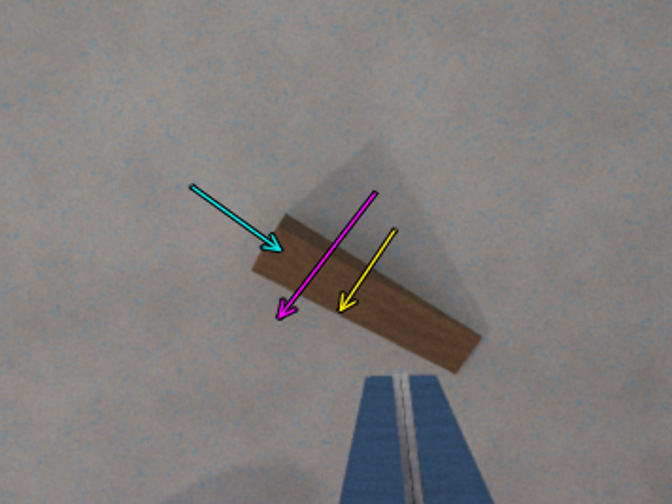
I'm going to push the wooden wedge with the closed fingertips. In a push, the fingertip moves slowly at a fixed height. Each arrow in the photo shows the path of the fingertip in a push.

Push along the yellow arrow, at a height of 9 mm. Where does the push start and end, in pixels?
From (394, 230) to (340, 310)

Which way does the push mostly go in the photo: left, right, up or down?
down

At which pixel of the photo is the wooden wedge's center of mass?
(345, 284)

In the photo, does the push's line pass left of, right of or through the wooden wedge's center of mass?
Right of it

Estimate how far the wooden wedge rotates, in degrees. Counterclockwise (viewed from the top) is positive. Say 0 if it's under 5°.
-42
